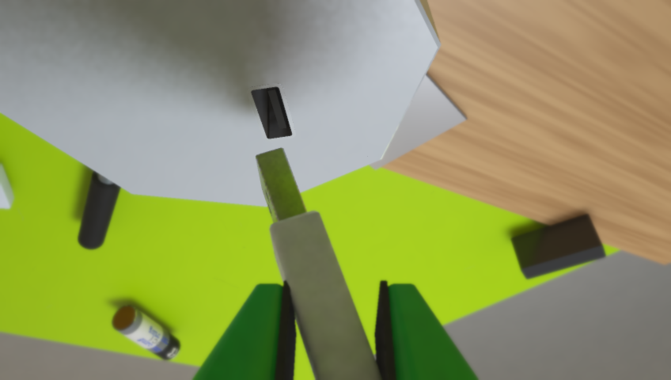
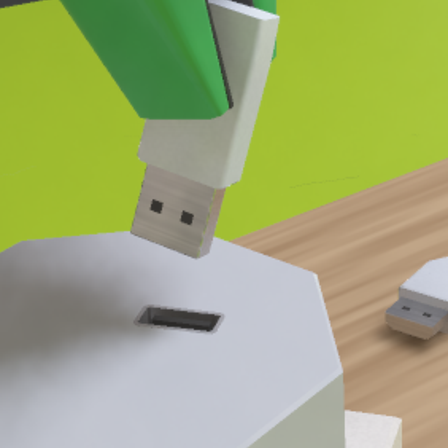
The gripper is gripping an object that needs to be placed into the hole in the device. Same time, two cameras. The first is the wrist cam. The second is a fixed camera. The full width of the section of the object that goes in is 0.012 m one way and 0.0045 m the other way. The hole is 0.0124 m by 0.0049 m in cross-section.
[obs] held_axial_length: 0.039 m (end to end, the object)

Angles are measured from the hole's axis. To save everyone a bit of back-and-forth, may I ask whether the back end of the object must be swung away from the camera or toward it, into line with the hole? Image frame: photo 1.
Toward
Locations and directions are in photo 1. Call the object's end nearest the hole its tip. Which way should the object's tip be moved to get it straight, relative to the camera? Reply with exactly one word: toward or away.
away
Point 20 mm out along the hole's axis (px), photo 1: (272, 204)
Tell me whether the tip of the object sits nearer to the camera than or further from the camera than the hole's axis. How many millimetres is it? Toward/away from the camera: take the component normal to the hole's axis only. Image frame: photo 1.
Nearer, 0.7 mm
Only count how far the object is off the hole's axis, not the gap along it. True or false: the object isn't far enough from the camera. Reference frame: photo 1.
True
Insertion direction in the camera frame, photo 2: [0.04, 0.92, 0.38]
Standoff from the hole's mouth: 13.3 mm
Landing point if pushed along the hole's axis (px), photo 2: (175, 318)
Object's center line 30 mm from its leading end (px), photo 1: (335, 349)
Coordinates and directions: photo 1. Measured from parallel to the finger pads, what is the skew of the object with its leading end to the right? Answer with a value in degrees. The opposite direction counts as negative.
-20
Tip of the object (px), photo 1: (271, 168)
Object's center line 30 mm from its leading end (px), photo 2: (216, 59)
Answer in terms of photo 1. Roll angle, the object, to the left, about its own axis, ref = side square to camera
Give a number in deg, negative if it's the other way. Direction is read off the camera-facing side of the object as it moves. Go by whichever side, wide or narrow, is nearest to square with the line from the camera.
-5
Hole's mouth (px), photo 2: (179, 319)
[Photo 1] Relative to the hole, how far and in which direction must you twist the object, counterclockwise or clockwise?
Twist it 7° counterclockwise.
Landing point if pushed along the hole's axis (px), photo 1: (272, 111)
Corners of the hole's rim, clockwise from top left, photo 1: (250, 90), (278, 86), (292, 135), (267, 139)
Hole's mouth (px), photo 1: (272, 114)
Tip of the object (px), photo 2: (169, 244)
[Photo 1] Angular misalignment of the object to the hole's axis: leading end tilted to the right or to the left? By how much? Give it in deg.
Left, 17°
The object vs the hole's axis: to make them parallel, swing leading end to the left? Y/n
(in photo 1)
No
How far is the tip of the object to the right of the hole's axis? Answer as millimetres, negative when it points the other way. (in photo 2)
-0.6
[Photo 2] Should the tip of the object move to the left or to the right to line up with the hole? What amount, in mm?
Right, 0.6 mm
